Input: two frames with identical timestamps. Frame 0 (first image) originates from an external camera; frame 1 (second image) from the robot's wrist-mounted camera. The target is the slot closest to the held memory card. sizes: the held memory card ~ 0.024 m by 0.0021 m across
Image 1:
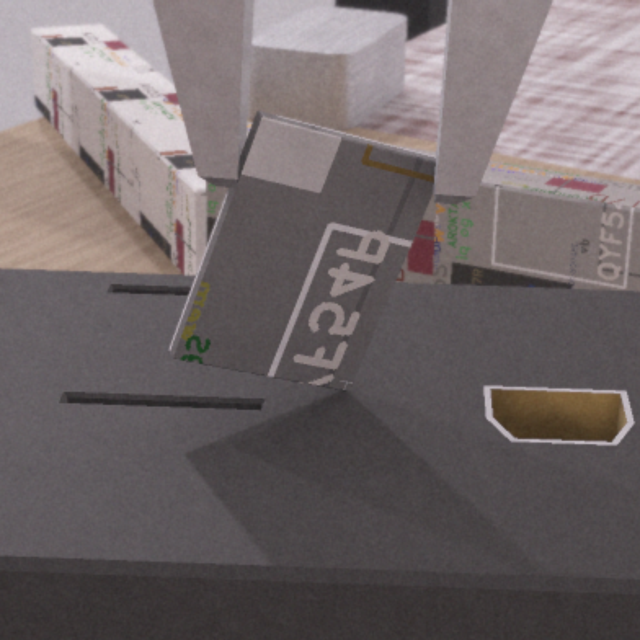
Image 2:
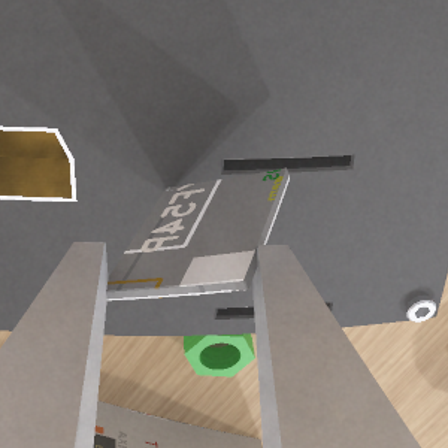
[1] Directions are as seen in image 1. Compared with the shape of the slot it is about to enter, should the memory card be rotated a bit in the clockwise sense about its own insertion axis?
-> Yes
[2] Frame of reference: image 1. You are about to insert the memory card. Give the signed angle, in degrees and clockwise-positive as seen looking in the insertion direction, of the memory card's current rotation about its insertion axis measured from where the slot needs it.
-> -21°
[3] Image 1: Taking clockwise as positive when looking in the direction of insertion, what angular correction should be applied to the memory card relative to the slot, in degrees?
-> 21°
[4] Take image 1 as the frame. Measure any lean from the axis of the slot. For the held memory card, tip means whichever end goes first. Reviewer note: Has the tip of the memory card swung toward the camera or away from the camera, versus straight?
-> The tip has swung 3° away from the camera.
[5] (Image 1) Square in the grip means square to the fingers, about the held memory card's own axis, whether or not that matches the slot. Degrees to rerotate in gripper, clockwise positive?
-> +22°
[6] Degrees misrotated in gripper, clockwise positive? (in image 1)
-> -22°
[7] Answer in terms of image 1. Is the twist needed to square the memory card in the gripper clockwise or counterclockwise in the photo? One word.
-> clockwise
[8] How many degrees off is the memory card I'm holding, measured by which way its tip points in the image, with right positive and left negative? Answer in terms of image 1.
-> -19°
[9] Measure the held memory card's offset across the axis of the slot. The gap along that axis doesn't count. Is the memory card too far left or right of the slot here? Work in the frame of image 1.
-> right
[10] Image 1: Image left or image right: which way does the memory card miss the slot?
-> Image right
